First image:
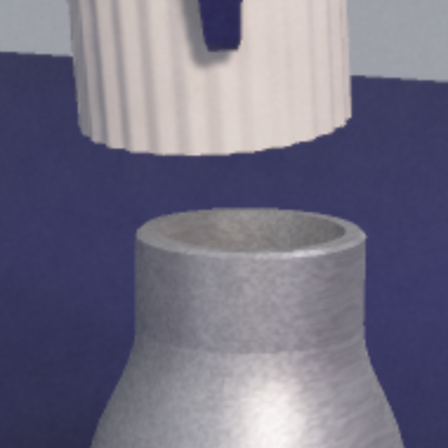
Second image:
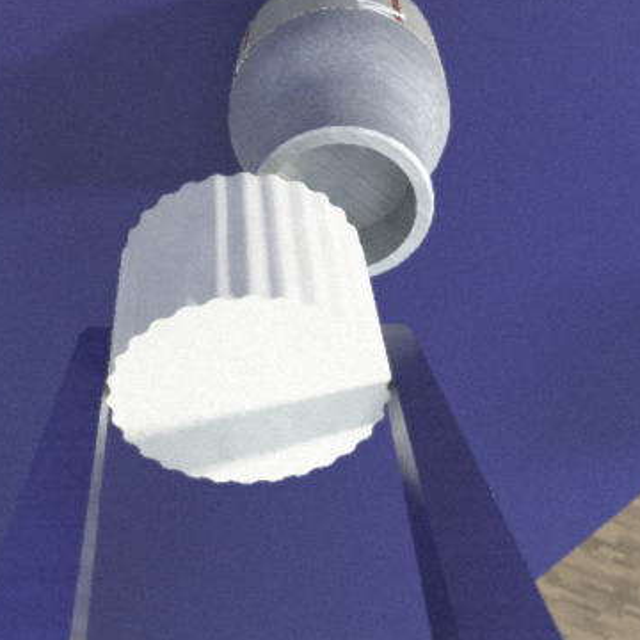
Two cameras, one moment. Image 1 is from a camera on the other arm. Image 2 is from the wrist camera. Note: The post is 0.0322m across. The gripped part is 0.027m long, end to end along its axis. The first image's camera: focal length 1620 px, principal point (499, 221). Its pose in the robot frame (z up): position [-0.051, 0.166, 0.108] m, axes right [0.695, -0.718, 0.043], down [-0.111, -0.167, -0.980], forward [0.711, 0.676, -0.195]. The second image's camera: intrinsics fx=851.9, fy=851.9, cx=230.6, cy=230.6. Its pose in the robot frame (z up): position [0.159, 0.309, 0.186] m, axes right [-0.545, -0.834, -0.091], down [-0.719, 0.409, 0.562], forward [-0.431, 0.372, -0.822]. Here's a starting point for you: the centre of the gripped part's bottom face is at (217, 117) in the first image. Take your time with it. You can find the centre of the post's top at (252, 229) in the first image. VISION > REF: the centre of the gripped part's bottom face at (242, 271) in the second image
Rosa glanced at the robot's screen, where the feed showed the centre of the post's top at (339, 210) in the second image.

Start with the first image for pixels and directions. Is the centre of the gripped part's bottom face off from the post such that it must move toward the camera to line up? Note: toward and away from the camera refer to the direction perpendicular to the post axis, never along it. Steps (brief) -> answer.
The first image: leading end at (217, 117), post at (252, 229)
The second image: leading end at (242, 271), post at (339, 210)
Let g be the gap along the axis, d the offset away from the first image's camera, and s the offset to the right in the first image
s ≈ -5.2 mm
In the first image it looks 16.5 mm out along the axis: 0.98 g + 0.2 d = 16.5
In the second image it looks -16.2 mm across the axis (right is positive): -0.99 d + 0.16 s = -16.2
Solving: g = 13.7 mm, d = 15.5 mm
Answer: yes

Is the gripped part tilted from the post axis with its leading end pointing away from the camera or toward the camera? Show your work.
If it were straight, the gripped part would be seen about 82° from end-on
It's seen about 75° from end-on
Its tail end leans 82 - 75 = 7° toward the camera, so its leading end points away from the camera
Answer: away

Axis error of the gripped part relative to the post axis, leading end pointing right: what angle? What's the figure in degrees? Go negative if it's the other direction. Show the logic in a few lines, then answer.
Leading end at (217, 117)
10 mm back along its center line: (213, 51)
If it were straight, that would be at (218, 50)
The difference has a component of 5.0 px left
At about 6.89 px/mm, that's 5.0 / 6.89 = 0.7 mm
Its tail end leans asin(0.7 / 10) = 4° that way, so its leading end points right
Answer: 4

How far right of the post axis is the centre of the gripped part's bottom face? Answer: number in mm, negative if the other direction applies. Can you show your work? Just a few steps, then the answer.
Leading end at (217, 117), post at (252, 229)
Gap along the axis ≈ 13.6 mm
Pushed straight on, it lands at (216, 207)
Its miss has a component of 35.8 px left
Scale that way ≈ 6.94 px/mm
Offset = 35.8 / 6.94 = 5.2 mm
Answer: -5.2

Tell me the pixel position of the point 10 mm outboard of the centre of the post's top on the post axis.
(253, 159)

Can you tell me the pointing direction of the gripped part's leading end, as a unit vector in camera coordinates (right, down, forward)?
[0.01, 0.95, 0.32]

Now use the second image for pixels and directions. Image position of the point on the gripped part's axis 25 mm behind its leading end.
(248, 387)

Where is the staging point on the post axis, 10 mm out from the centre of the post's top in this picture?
(340, 243)

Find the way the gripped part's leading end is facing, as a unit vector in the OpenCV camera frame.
[-0.02, -0.63, 0.78]

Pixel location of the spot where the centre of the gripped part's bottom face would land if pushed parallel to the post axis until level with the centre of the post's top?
(248, 225)
